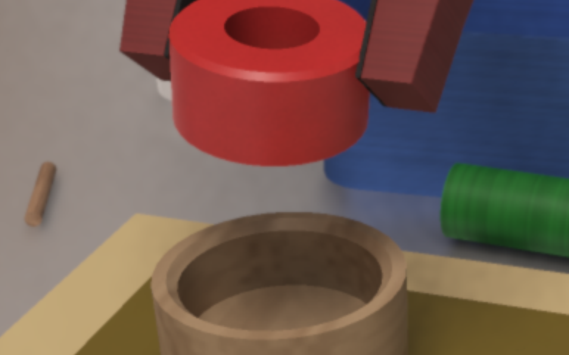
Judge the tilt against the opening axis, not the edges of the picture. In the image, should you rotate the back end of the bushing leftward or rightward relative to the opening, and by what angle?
Leftward, 4°
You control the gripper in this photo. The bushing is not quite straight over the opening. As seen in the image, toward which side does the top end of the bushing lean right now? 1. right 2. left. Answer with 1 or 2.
1
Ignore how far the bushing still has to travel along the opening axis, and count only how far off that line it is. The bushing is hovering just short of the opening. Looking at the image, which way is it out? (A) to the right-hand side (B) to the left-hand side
A
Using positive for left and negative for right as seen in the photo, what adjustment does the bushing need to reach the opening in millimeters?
+0.7 mm
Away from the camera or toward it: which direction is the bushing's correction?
Toward the camera.
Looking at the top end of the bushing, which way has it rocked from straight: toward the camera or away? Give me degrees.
Toward the camera, 8°
